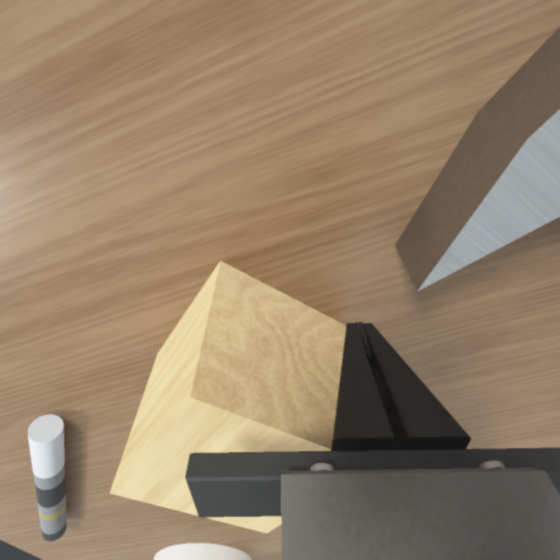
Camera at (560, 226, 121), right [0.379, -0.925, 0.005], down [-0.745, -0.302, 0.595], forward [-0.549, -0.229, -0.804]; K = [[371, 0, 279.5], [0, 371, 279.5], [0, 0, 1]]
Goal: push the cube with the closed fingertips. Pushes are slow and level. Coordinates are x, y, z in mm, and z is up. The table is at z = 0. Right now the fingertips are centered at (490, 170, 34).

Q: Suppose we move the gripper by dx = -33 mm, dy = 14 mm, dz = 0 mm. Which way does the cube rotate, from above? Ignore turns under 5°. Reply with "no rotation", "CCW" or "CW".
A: no rotation

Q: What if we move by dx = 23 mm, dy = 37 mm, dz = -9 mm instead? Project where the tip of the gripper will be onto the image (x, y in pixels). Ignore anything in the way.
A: (279, 219)

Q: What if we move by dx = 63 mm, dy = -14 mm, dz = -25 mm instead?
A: (488, 142)

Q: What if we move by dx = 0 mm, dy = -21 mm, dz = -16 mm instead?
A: (398, 314)

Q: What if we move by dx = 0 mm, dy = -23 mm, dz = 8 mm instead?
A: (424, 366)
